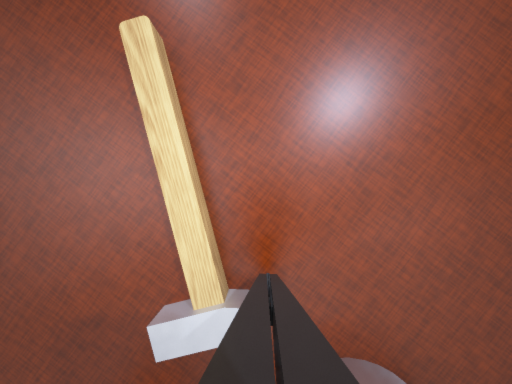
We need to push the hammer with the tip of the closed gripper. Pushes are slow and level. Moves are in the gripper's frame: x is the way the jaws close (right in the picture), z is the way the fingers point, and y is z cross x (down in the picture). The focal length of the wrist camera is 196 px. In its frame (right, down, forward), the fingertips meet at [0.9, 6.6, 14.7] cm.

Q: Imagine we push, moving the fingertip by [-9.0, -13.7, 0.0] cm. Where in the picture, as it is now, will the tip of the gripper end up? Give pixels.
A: [150, 97]

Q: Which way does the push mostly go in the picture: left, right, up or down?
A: up

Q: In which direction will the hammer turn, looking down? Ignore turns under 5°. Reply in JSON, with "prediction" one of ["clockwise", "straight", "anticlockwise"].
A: {"prediction": "anticlockwise"}

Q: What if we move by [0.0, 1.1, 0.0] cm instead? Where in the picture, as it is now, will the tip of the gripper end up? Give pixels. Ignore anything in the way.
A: [267, 294]
